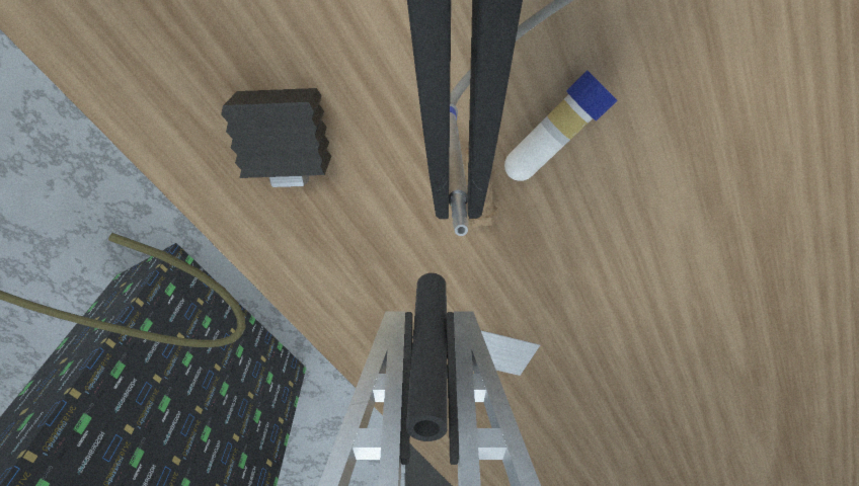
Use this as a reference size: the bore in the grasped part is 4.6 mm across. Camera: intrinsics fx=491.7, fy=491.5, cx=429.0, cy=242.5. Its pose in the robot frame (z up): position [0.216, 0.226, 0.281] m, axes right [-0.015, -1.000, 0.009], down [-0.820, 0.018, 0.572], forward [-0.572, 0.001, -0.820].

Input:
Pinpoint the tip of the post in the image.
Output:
x=461, y=230

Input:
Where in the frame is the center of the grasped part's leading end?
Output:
x=431, y=284

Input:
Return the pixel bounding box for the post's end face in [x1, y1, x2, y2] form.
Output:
[454, 224, 467, 235]

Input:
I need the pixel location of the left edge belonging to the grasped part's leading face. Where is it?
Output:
x=417, y=284

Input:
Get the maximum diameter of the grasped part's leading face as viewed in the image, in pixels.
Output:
29 px

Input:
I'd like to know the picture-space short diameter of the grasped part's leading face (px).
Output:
23 px

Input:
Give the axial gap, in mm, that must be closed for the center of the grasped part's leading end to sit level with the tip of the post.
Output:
8 mm

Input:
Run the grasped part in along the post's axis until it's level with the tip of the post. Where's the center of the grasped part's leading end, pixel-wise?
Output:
x=431, y=266

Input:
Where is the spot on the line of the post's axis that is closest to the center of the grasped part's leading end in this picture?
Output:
x=463, y=247

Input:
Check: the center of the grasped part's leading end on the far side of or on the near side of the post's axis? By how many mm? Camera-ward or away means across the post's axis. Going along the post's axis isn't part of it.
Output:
far side, 10 mm

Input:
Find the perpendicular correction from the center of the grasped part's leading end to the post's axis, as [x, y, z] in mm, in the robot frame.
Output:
[10.8, -7.6, -0.4]

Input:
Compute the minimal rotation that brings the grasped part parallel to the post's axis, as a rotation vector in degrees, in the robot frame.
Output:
[1, 1, 0]

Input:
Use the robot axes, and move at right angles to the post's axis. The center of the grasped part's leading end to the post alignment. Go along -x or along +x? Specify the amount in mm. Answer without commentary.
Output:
+x, 11 mm

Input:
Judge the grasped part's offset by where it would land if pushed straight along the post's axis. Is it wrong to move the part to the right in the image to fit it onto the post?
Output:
No

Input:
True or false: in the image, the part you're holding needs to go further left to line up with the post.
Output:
False

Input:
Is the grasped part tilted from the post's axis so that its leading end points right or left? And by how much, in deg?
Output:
right, 1°

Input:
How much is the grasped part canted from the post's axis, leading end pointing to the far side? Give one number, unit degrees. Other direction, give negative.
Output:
-1
